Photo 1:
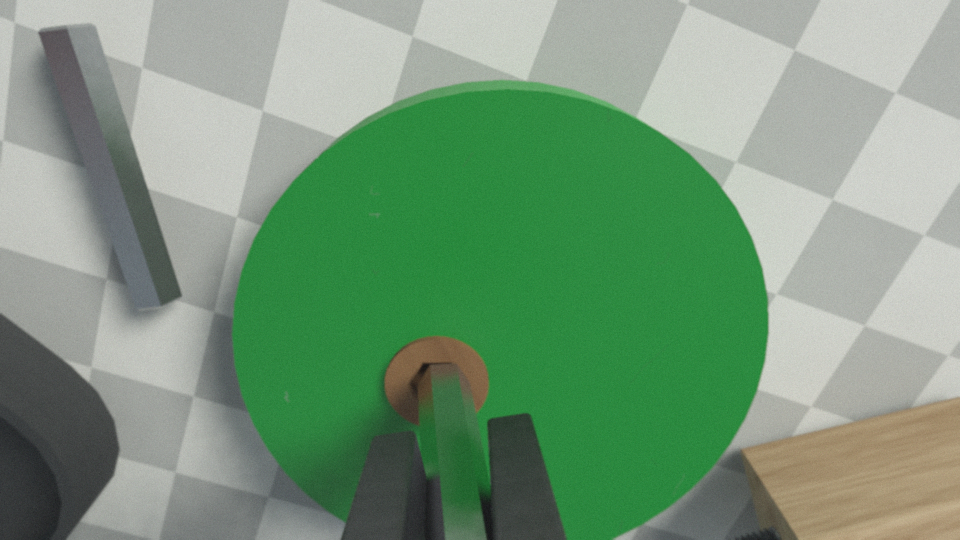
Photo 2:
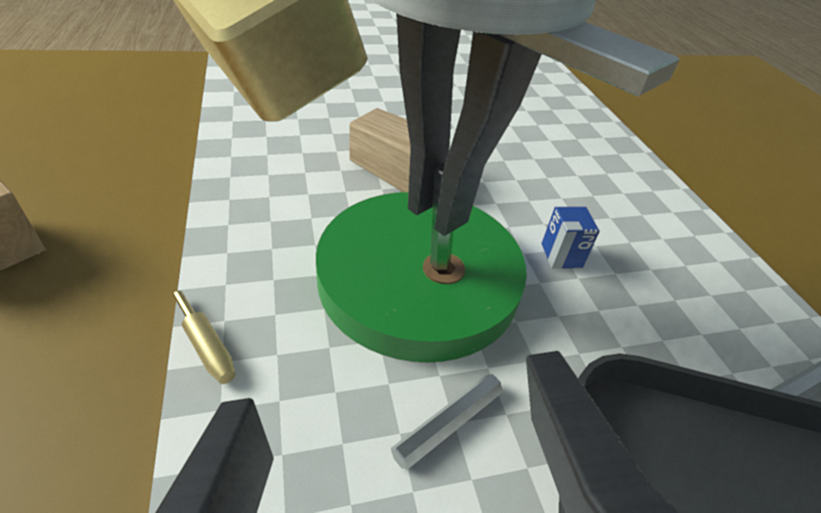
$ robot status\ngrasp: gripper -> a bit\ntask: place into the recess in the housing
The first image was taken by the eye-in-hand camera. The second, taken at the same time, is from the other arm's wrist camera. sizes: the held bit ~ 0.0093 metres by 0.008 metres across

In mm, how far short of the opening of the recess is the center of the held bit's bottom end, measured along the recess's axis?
1.2 mm
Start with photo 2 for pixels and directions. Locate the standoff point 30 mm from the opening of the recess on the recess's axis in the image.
(454, 214)
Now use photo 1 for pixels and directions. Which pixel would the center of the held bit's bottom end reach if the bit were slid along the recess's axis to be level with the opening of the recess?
(443, 378)
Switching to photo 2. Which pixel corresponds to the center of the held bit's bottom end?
(440, 264)
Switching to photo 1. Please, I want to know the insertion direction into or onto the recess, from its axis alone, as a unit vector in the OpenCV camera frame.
[-0.02, -0.38, 0.93]
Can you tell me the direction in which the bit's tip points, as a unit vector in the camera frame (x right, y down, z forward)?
[-0.12, -0.34, 0.93]
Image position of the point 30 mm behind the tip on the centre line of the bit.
(457, 496)
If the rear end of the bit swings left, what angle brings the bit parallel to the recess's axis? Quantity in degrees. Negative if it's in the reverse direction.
5
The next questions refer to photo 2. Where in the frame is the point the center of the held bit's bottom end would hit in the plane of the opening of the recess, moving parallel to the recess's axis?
(440, 266)
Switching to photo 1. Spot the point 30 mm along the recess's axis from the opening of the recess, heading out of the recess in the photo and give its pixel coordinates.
(427, 504)
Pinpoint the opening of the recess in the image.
(436, 385)
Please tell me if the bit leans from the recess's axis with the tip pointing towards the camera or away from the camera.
Away
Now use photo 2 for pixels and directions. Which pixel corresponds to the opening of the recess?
(444, 267)
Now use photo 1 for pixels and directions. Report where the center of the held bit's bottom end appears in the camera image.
(443, 382)
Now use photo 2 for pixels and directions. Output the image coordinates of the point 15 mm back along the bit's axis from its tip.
(442, 237)
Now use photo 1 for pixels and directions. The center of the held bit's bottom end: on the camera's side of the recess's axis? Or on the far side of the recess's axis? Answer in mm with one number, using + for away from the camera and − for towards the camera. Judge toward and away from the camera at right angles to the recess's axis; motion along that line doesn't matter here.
-1.5
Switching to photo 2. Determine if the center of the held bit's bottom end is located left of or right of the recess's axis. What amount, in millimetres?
Left, 1.9 mm
